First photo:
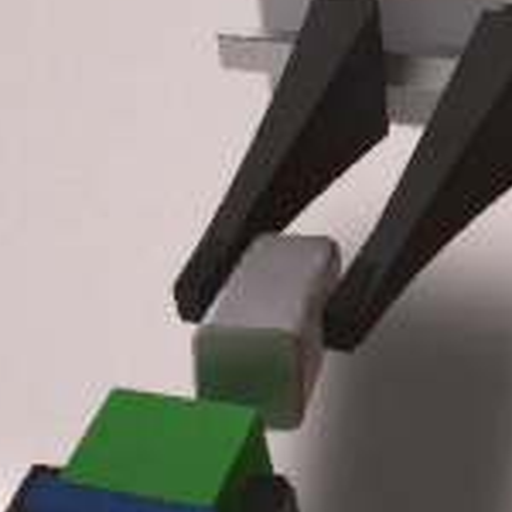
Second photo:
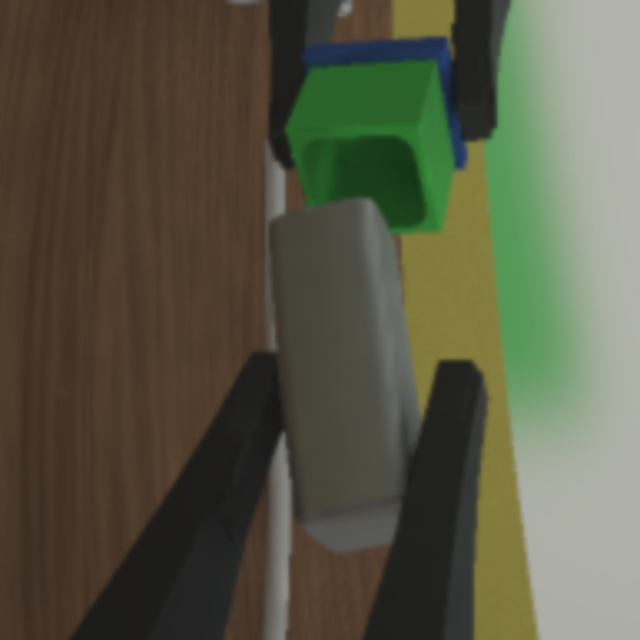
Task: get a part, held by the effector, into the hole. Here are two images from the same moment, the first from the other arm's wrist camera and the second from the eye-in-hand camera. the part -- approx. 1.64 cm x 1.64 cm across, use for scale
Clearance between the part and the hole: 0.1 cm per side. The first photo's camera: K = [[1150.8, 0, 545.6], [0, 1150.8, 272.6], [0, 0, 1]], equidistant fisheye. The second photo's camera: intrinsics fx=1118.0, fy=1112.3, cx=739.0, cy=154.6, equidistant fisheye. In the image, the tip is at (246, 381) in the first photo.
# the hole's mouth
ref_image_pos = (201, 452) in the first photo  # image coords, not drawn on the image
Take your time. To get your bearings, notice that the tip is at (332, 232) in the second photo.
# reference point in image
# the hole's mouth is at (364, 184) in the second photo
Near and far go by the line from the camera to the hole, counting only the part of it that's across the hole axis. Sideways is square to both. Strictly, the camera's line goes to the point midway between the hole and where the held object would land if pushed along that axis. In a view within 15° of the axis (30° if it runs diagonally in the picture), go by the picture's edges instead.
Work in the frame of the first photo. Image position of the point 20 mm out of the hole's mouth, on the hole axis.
(250, 357)
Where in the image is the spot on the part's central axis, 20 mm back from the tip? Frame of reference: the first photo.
(271, 329)
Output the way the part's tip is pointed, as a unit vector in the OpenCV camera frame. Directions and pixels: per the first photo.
[0.05, 0.33, -0.94]
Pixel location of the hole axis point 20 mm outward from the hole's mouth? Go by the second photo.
(340, 270)
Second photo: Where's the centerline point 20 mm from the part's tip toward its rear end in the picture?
(345, 353)
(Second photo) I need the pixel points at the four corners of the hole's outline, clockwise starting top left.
(296, 139), (410, 133), (431, 226), (322, 231)
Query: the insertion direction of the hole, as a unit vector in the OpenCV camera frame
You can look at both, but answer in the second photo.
[-0.09, -0.59, 0.80]
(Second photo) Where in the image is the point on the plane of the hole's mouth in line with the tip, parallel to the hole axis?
(349, 176)
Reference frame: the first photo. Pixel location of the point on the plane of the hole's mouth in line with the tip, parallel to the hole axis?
(213, 446)
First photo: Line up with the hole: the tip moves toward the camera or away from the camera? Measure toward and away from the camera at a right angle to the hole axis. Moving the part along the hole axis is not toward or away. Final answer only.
away
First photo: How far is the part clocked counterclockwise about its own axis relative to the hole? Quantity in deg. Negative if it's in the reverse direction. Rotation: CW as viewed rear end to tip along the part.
2.7
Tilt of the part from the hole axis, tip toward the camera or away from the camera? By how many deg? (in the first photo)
toward, 21.7°
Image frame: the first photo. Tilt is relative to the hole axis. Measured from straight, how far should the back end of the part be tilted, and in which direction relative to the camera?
21.7°, toward the camera
